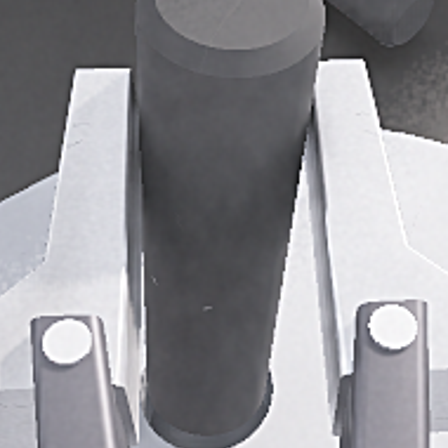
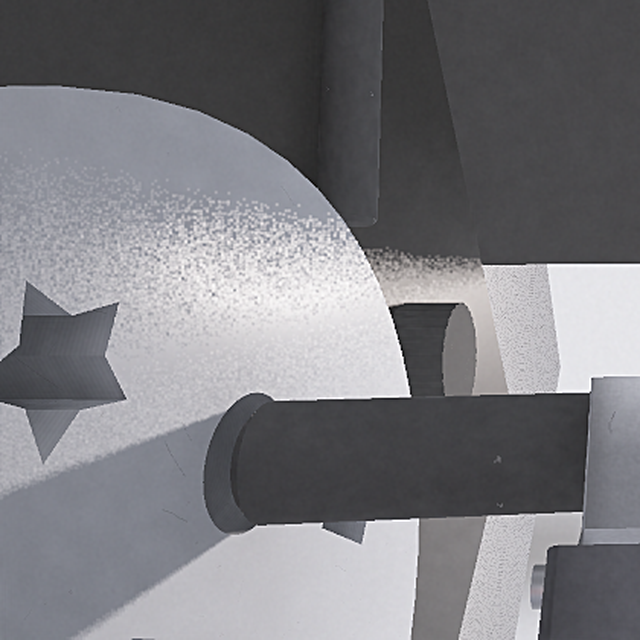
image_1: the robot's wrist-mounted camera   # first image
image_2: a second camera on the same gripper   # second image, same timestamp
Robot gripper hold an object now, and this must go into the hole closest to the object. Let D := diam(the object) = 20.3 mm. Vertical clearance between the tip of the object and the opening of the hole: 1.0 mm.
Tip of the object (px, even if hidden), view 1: (206, 385)
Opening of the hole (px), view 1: (206, 388)
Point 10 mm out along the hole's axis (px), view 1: (203, 364)
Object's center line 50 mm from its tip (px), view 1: (217, 211)
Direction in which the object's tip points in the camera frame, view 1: [-0.08, 0.62, 0.78]
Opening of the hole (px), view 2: (250, 461)
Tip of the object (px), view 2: (256, 462)
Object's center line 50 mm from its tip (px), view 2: (554, 451)
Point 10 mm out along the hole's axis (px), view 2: (308, 462)
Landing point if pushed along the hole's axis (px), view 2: (250, 462)
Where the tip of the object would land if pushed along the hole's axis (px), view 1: (206, 388)

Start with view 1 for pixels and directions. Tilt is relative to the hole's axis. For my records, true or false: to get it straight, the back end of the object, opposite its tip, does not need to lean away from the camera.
True

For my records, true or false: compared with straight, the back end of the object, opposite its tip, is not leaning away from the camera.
False

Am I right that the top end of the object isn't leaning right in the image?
No

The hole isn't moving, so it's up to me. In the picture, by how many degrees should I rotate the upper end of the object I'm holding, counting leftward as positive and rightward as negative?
4°

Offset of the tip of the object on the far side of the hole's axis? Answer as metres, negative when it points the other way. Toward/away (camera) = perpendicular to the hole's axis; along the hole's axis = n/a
0.000
